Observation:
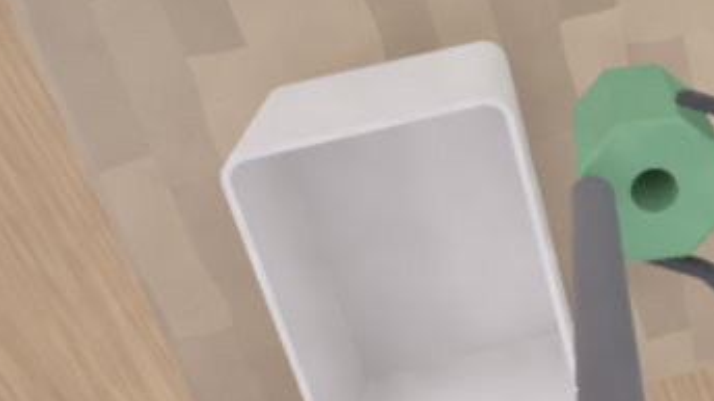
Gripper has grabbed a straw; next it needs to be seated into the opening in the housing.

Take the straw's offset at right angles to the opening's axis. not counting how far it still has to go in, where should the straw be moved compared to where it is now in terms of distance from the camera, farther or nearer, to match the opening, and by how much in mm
farther, 2.5 mm
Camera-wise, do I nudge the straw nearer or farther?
farther
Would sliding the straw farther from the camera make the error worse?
No
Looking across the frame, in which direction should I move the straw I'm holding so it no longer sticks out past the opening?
To the right.
